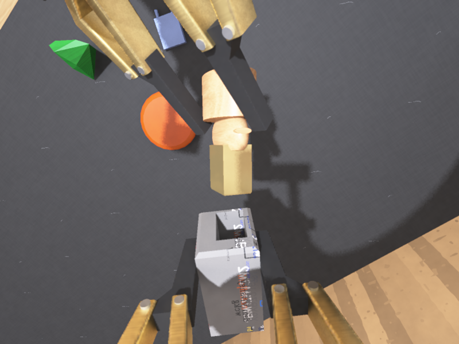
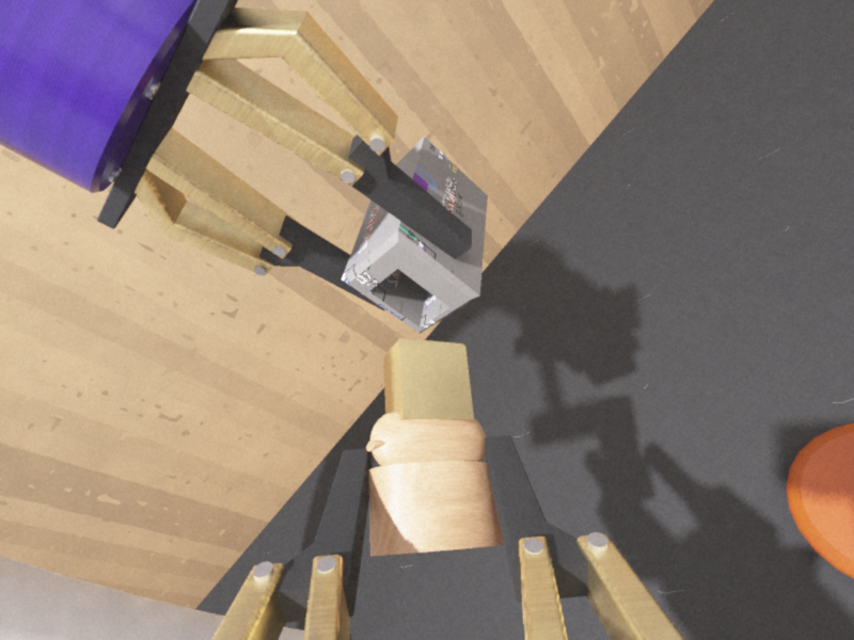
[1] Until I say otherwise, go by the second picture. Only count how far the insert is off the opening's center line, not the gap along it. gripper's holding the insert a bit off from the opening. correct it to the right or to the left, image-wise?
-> to the left
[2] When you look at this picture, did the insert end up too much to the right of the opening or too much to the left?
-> right
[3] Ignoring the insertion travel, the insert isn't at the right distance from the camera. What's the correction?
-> Bring it closer to the camera.
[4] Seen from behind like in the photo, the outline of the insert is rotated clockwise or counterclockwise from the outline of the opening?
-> counterclockwise
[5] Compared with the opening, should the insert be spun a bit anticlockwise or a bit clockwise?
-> clockwise
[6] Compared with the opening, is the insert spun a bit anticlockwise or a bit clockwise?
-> anticlockwise
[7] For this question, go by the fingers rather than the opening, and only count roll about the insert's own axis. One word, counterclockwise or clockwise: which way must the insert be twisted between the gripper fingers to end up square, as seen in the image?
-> counterclockwise
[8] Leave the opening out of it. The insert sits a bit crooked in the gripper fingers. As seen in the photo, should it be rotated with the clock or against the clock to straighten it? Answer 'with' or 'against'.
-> against
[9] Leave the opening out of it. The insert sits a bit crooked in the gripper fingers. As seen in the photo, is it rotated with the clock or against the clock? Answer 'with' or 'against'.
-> with
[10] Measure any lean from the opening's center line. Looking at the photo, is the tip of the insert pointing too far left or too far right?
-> It's pointing too far left.
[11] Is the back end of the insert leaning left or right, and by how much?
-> Right, 14°
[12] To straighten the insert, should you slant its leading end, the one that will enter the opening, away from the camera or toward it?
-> away
